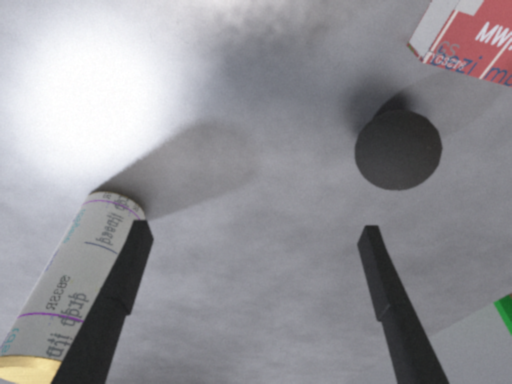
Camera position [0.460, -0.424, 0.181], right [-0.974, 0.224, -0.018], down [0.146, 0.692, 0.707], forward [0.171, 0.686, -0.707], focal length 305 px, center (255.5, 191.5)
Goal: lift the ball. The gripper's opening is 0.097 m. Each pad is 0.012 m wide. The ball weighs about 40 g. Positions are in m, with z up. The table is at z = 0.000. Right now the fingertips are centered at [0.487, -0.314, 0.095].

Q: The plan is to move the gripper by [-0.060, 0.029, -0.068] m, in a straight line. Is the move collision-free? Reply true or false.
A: false
